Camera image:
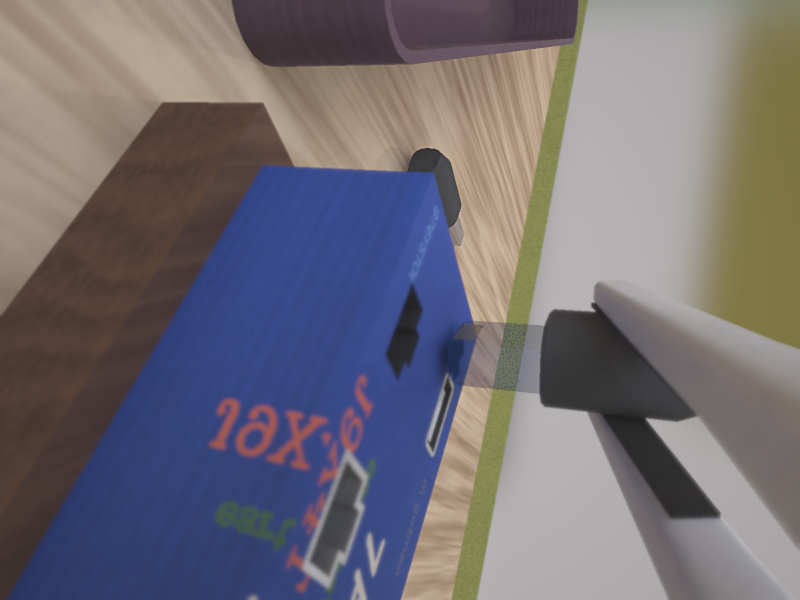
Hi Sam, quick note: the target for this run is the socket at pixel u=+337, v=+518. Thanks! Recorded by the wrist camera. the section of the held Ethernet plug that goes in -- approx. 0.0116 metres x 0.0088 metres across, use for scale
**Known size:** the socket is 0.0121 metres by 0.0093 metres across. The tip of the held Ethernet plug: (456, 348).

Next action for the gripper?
Tilt the held Ethernet plug's tail end 4 degrees down in the image, pivoting on its leading end. Roll it 38 degrees counterclockwise, as seen from its tail end. Shift the held Ethernet plug 26.0 mm down in the image and 31.6 mm towards the camera. Then push it straight in.
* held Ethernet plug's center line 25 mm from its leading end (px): (611, 362)
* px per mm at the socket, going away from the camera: 3.6
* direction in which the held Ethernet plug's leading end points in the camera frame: [-0.94, -0.06, 0.33]
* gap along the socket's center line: 1.5 mm
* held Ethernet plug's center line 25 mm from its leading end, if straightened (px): (609, 371)
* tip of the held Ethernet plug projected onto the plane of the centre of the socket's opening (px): (447, 347)
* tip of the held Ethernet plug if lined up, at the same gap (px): (349, 521)
